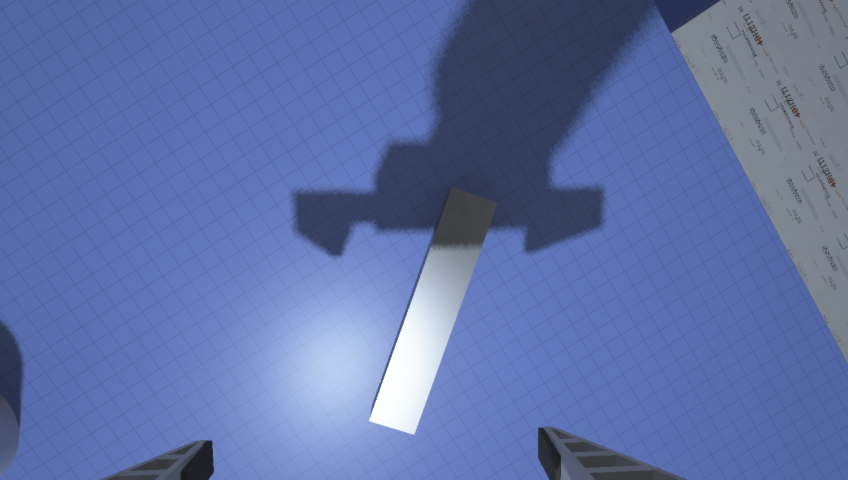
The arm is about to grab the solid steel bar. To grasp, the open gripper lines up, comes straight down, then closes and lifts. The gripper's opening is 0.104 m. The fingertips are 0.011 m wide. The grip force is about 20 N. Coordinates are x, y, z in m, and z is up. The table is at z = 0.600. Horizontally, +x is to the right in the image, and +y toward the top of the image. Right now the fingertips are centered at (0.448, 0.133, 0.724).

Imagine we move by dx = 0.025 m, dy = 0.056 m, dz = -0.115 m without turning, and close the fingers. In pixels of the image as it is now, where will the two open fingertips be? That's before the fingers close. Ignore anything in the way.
(344, 246) and (518, 242)

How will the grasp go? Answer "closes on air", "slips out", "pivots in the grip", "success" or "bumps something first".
pivots in the grip

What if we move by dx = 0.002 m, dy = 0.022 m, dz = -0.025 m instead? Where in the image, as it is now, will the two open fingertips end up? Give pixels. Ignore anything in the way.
(247, 359) and (522, 351)

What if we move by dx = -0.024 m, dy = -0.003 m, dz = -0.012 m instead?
(159, 444) and (461, 432)
